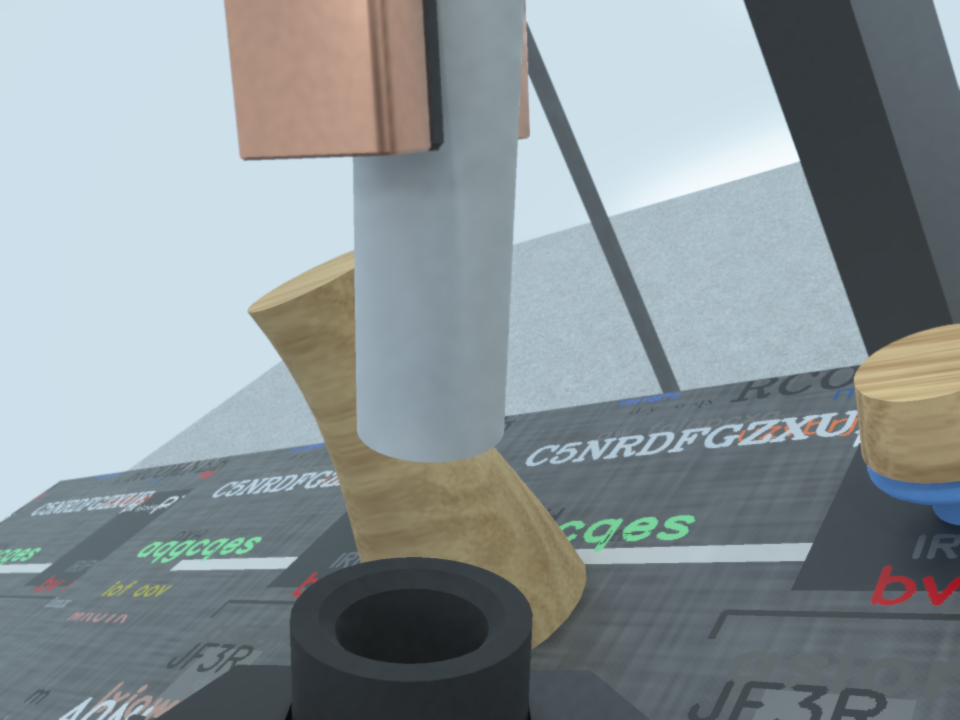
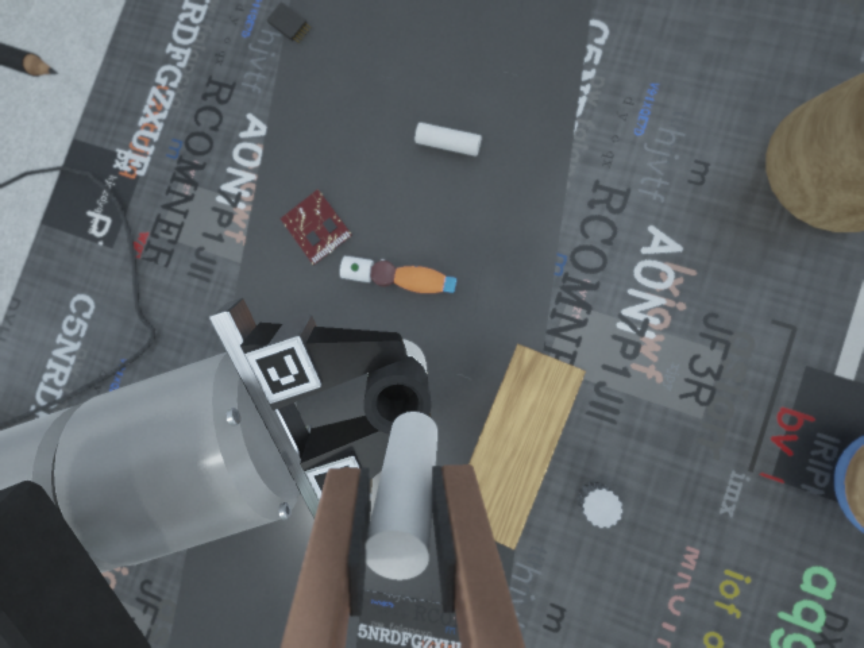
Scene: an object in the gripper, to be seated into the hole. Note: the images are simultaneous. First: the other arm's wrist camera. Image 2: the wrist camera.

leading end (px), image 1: [430, 427]
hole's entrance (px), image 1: [412, 611]
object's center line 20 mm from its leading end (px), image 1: [434, 193]
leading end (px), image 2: [414, 431]
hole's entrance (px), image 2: [397, 405]
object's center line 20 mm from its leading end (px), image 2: [406, 482]
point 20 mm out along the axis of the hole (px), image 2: [397, 444]
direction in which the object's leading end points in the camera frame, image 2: [0.08, -0.37, 0.93]
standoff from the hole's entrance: 15 mm
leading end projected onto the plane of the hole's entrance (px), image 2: [412, 404]
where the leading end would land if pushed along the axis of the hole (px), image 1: [428, 586]
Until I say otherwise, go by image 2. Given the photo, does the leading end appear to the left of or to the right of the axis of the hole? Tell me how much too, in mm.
5 mm right
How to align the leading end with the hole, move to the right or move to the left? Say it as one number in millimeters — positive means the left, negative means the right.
5
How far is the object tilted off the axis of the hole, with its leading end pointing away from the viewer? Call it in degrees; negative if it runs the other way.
-2
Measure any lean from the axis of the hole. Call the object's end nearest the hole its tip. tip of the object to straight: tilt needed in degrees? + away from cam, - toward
+2°
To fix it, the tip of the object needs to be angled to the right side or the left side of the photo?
It needs to be angled to the left side.
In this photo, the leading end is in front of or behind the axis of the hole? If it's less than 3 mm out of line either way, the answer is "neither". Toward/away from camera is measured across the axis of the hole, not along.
neither
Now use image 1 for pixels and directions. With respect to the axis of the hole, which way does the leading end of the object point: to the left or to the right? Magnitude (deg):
0 degrees
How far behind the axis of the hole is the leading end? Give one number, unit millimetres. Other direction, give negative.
4
